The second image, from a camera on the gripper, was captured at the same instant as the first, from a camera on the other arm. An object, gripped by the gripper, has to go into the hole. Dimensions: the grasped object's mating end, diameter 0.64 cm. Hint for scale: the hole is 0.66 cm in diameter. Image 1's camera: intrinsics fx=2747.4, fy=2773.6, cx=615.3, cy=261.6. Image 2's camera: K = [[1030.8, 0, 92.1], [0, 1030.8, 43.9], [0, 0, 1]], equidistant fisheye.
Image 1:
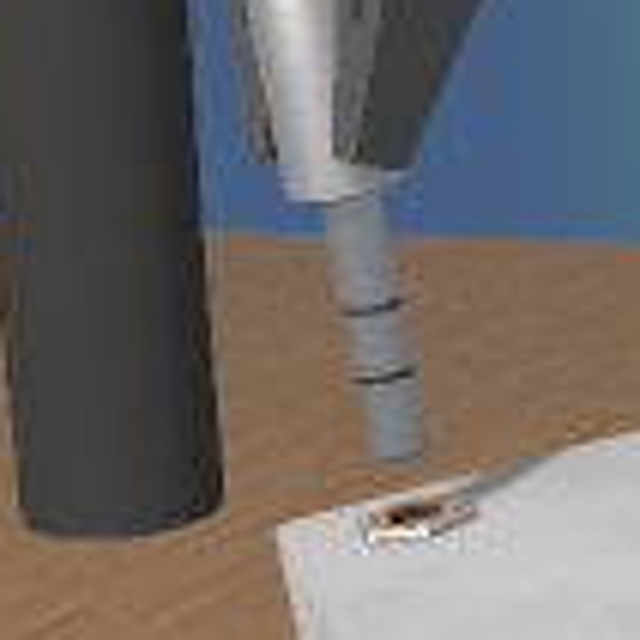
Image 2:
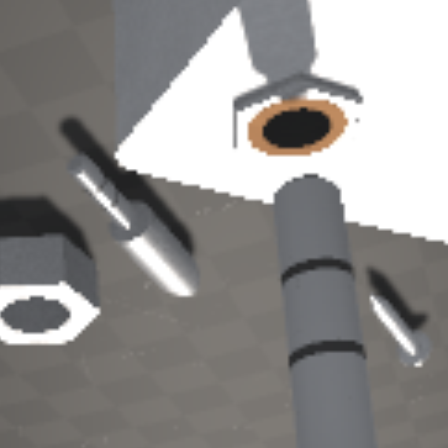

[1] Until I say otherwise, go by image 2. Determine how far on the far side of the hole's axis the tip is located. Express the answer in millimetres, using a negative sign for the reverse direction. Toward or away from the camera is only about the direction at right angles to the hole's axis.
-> 0.1
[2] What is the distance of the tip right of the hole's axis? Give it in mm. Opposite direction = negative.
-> 0.0
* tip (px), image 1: (402, 456)
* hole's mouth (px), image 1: (414, 512)
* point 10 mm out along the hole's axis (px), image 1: (396, 424)
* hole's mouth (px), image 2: (296, 128)
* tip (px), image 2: (305, 187)
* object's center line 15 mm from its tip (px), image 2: (324, 338)
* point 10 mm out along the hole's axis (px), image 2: (309, 220)
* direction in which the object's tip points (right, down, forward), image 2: [0.00, -0.77, 0.64]
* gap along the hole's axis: 6.5 mm
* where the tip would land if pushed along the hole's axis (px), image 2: (297, 129)
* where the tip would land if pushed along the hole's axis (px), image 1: (414, 512)
